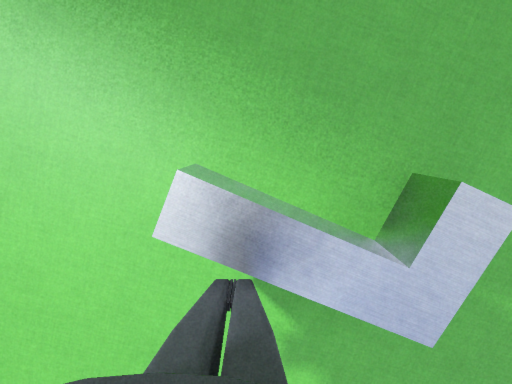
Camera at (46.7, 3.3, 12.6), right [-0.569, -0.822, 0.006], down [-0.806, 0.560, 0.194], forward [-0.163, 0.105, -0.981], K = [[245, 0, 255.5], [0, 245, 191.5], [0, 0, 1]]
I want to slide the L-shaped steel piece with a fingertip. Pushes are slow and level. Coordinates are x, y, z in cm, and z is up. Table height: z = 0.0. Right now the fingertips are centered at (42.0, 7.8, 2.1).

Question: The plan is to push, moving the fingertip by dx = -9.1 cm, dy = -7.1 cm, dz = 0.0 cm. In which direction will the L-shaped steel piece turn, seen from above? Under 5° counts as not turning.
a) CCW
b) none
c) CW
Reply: b

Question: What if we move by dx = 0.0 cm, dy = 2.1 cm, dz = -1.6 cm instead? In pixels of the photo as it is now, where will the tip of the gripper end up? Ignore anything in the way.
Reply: (204, 286)
